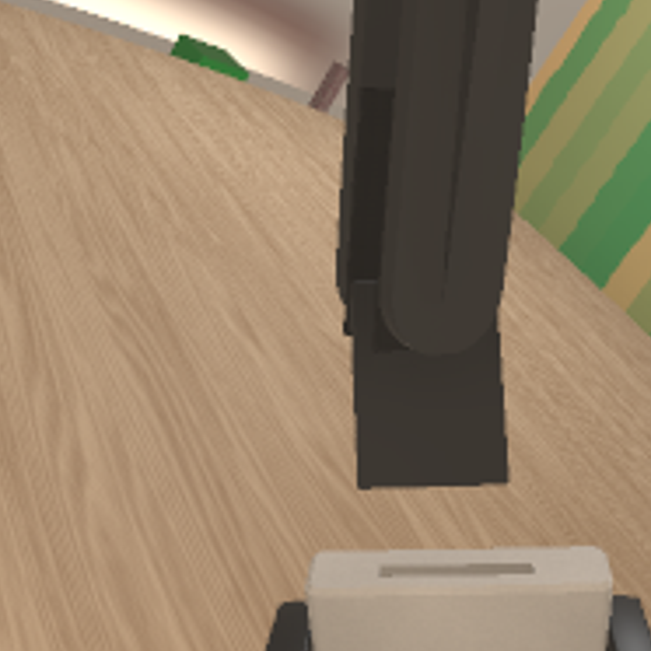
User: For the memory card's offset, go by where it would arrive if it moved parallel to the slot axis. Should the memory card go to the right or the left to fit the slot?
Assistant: It should go to the right.

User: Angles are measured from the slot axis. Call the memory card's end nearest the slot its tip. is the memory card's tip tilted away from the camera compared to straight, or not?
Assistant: no

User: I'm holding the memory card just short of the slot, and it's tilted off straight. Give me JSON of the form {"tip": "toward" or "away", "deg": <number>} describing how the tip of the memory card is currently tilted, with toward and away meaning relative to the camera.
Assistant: {"tip": "toward", "deg": 34}

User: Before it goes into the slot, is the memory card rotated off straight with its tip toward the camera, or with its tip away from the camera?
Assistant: It's rotated with its tip toward the camera.
